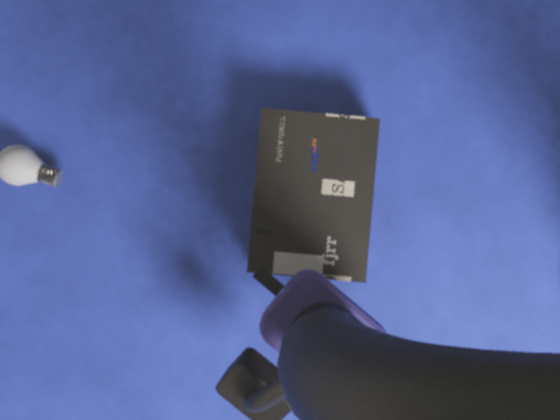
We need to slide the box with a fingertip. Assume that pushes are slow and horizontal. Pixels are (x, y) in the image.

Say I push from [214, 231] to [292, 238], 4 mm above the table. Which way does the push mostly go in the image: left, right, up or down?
right

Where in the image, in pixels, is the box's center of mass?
[313, 195]

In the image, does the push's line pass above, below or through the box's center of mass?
Below it

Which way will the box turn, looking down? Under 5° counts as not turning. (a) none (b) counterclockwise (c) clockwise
b
